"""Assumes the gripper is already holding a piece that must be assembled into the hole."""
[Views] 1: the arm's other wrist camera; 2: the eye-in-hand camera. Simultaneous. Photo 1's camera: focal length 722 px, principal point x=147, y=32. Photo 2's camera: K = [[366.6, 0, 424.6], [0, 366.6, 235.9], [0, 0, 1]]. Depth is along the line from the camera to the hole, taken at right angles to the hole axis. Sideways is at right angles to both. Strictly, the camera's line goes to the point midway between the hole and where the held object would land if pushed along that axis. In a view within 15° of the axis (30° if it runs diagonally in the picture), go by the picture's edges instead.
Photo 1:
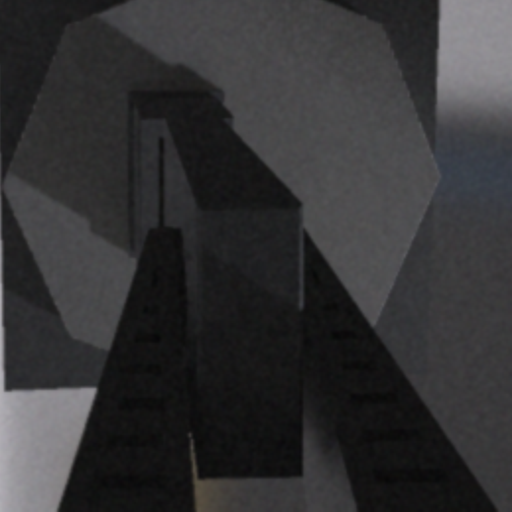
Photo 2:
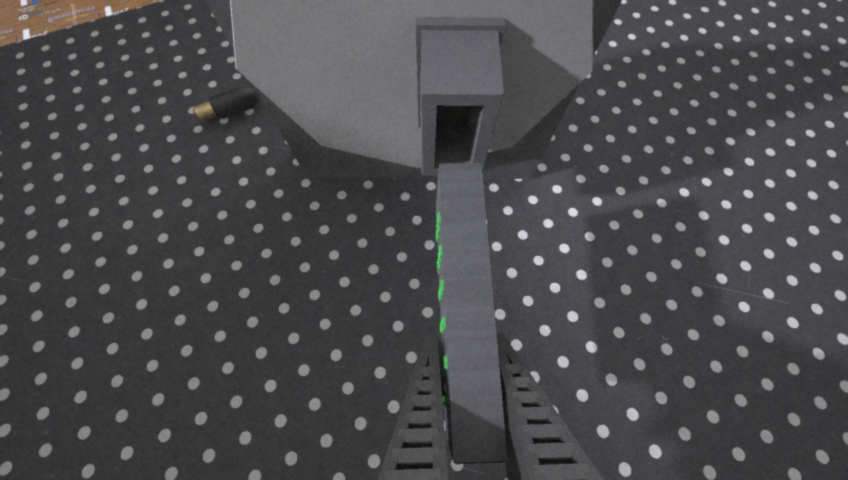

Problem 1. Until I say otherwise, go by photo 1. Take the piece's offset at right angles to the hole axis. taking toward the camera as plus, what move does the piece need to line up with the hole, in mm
-8.9 mm
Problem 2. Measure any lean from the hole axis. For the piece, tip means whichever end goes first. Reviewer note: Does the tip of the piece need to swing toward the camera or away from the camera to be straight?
The tip needs to swing 5° toward the camera.
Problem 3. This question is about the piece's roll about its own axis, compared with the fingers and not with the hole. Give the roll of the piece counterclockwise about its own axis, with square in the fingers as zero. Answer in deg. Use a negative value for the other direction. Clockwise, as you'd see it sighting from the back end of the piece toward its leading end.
0
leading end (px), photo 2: x=455, y=186
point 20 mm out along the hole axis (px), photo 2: x=457, y=187
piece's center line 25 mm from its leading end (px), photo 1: x=201, y=213
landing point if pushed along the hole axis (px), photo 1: x=185, y=172
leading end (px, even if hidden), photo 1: x=192, y=187
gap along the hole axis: 14.1 mm
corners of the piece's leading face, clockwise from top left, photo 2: x=440, y=163, x=479, y=162, x=467, y=203, x=437, y=204
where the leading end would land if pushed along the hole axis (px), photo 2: x=455, y=156
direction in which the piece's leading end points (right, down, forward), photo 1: [-0.03, -0.02, 1.00]
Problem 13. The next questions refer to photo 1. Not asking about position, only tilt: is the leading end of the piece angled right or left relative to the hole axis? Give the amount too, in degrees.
1° right
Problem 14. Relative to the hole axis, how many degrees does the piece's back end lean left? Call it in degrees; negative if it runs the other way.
1
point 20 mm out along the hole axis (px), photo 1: x=196, y=230
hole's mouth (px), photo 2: x=456, y=141
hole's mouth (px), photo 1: x=186, y=204
